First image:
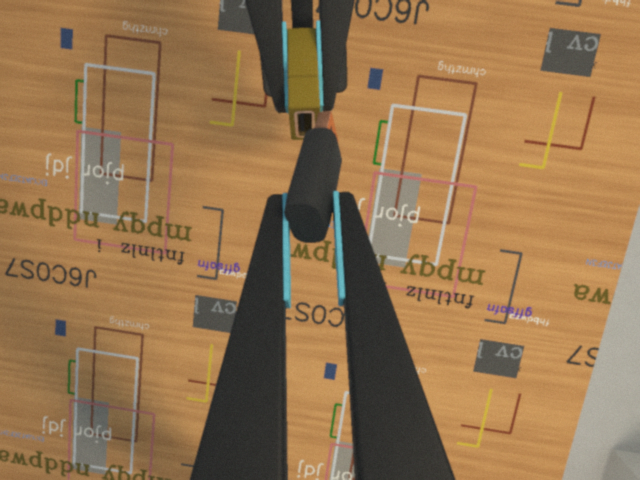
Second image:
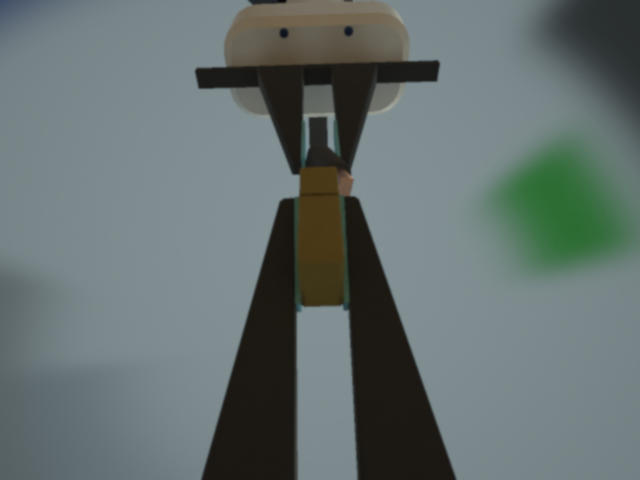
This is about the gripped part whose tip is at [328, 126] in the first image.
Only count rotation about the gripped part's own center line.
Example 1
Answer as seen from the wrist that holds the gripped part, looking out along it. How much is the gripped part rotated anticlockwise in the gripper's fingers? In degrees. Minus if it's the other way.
13
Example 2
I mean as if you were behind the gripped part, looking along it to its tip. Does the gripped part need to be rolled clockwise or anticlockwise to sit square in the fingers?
Clockwise
